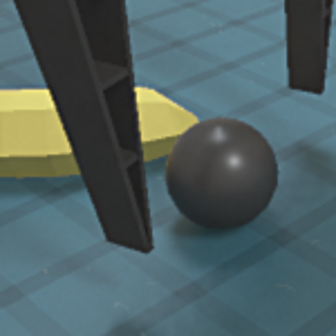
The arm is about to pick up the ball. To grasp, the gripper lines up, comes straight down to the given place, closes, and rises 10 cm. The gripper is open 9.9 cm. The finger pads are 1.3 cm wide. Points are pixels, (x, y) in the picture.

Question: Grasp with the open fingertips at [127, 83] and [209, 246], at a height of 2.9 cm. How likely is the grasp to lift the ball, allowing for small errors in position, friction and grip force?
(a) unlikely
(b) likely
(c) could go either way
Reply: a
